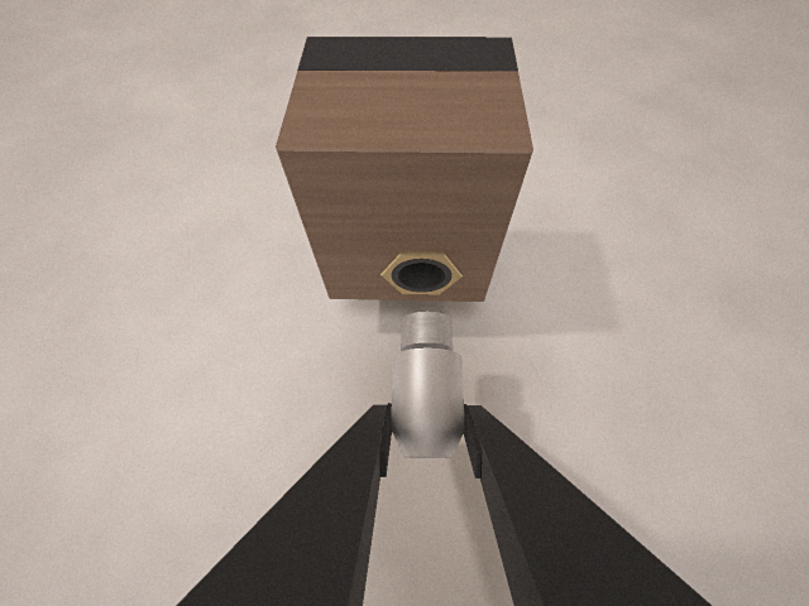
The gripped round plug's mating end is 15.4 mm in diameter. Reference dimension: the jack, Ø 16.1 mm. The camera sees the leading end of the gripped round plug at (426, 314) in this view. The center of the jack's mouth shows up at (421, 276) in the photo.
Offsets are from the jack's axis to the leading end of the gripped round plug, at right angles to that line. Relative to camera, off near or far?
Near
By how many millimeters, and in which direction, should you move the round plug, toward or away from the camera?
4.8 mm away from the camera
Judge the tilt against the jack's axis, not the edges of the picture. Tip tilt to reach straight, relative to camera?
6° away from the camera.
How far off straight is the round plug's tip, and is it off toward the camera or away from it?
6°, toward the camera
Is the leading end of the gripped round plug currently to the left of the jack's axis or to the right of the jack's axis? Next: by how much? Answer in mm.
1.7 mm right
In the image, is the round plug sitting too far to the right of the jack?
Yes
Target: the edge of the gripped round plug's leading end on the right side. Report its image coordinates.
(444, 314)
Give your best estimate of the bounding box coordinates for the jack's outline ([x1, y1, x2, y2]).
[398, 262, 445, 288]
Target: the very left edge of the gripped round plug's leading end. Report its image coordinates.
(409, 314)
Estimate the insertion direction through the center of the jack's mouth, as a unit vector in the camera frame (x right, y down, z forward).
[0.03, -0.87, 0.50]
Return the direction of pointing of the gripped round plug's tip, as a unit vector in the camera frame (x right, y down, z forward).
[0.01, -0.91, 0.41]
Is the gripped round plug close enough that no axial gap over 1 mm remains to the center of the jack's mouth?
no
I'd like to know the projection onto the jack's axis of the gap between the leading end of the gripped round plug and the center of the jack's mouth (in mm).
17.1
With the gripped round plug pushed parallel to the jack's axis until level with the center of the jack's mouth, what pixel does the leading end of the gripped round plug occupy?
(426, 268)
